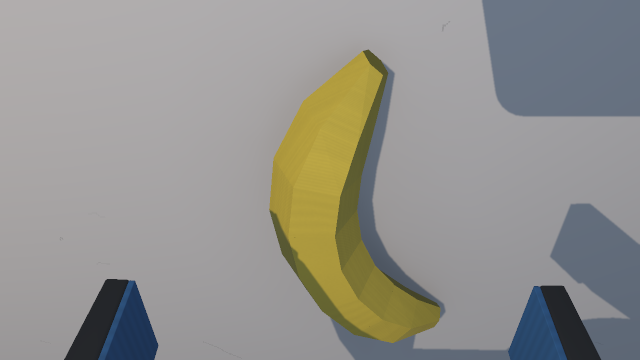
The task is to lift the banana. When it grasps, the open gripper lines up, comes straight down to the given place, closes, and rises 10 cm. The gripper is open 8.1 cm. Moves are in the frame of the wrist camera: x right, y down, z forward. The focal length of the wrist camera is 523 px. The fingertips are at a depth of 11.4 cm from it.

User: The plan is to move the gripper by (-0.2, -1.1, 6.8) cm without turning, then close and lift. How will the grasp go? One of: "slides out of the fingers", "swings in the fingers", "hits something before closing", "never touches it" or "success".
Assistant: success

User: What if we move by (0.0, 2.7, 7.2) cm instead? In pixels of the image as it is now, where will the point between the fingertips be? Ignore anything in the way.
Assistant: (327, 338)

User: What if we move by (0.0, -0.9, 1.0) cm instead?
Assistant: (331, 268)
